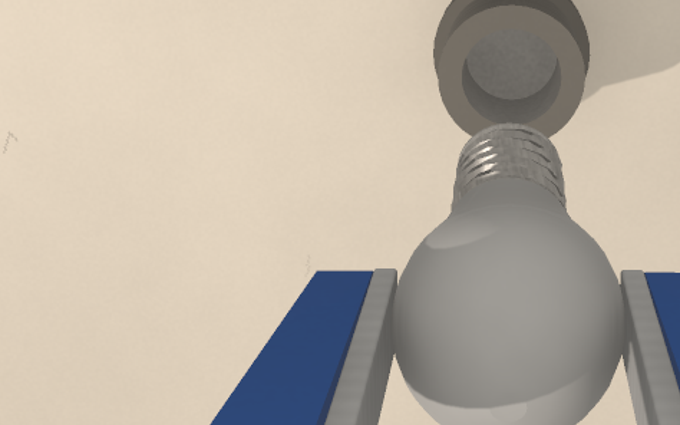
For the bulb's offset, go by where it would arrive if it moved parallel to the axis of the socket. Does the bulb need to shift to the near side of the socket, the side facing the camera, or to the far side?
near
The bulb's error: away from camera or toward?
Away from the camera.
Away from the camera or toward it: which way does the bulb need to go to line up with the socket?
toward
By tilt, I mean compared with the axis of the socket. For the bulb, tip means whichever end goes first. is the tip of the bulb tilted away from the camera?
no
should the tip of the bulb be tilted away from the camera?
yes
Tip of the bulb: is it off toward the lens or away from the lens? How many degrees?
Toward the lens, 10°
